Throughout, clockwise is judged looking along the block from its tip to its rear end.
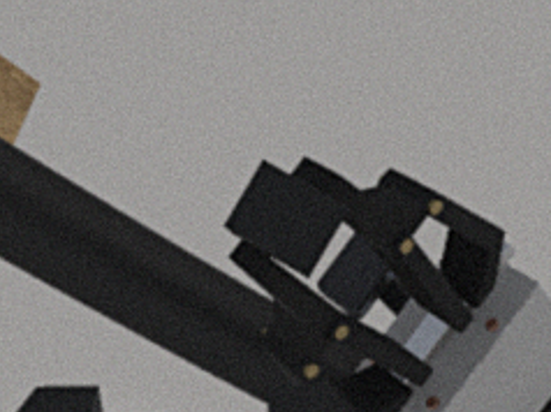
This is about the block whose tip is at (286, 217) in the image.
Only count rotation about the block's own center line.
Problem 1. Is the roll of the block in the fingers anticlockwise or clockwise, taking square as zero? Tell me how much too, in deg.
Anticlockwise, 6 degrees
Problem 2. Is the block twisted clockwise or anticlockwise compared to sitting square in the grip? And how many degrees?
Anticlockwise, 6 degrees
